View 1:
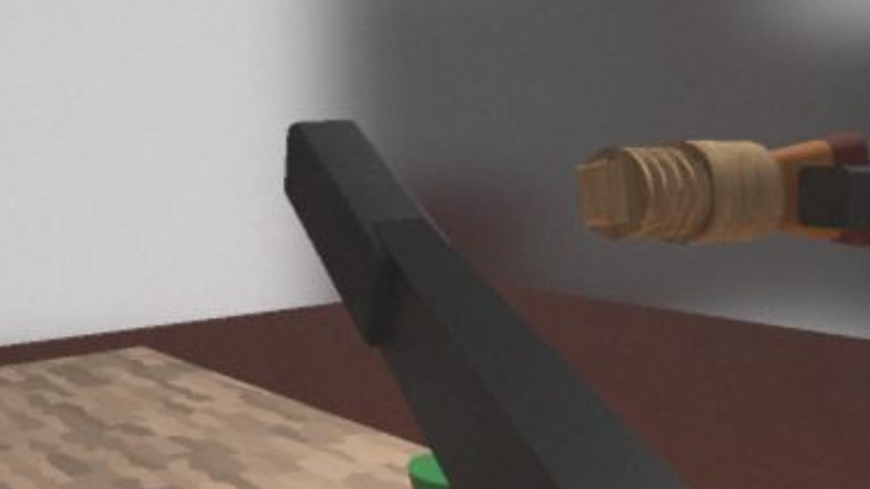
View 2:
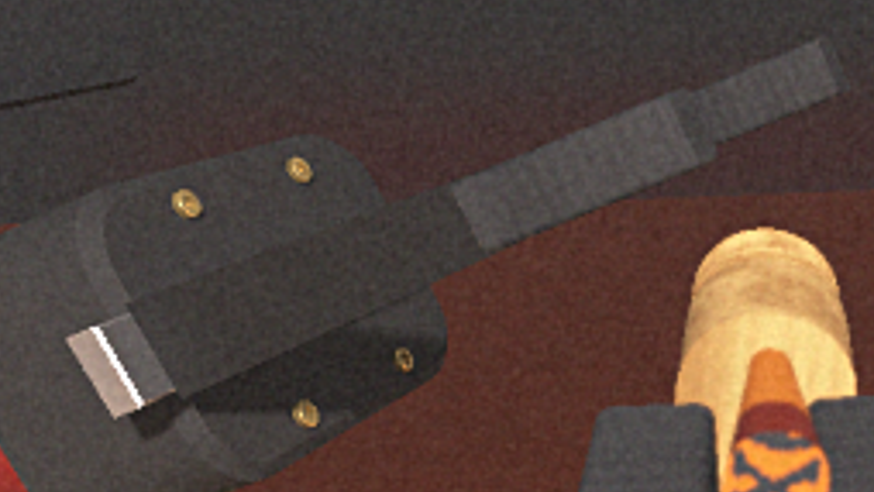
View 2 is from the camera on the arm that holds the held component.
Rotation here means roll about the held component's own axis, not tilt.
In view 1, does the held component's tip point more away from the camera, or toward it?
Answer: Toward

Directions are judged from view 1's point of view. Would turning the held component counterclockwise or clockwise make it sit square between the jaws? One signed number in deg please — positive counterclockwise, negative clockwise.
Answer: -9
